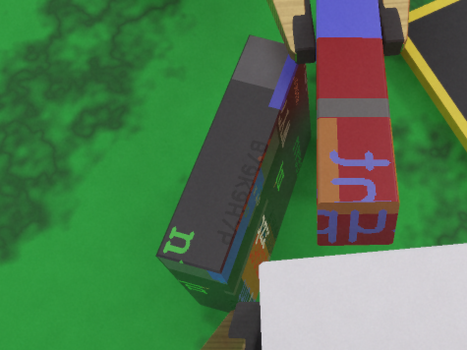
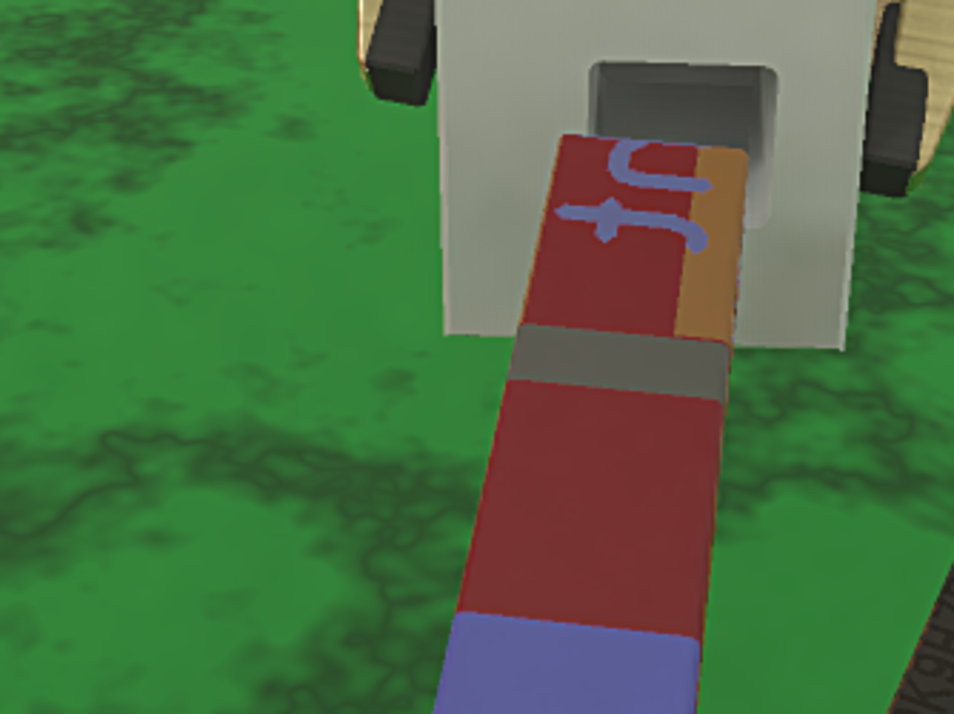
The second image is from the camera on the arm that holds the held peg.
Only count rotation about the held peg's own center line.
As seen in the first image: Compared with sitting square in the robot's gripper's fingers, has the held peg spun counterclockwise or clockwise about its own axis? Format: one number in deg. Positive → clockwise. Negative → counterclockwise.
1.2
